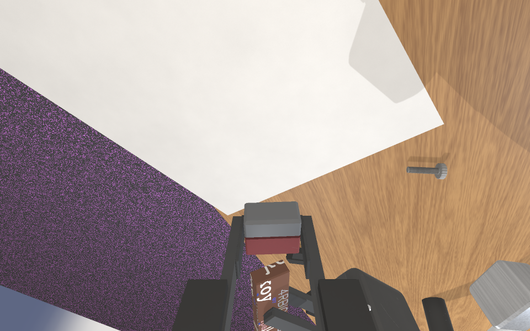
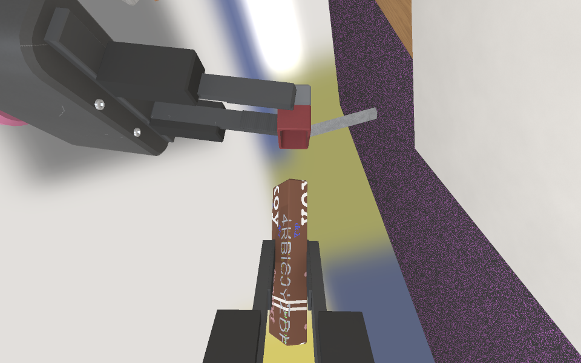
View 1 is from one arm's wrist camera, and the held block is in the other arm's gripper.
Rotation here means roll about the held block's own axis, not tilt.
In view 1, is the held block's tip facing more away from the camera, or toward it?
toward
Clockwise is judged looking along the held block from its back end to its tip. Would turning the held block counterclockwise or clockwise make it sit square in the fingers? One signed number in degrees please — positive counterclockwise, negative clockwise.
+23
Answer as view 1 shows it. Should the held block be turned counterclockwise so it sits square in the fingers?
no
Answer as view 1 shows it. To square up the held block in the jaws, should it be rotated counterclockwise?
no
